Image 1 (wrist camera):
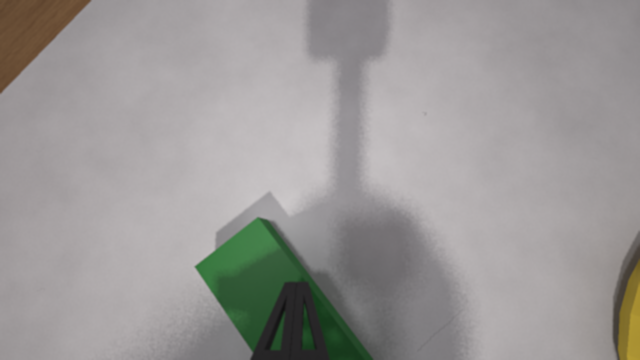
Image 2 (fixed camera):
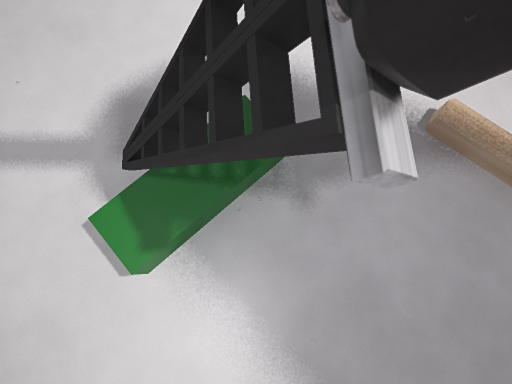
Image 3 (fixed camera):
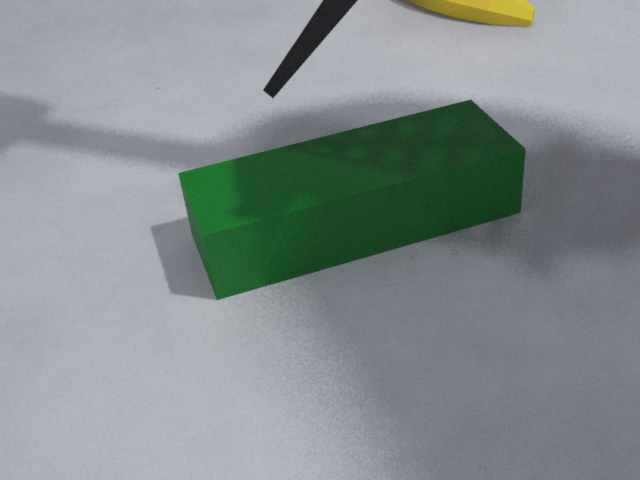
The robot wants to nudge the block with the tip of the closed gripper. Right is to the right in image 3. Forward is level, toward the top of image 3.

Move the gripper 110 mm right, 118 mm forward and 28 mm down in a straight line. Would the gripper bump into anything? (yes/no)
no
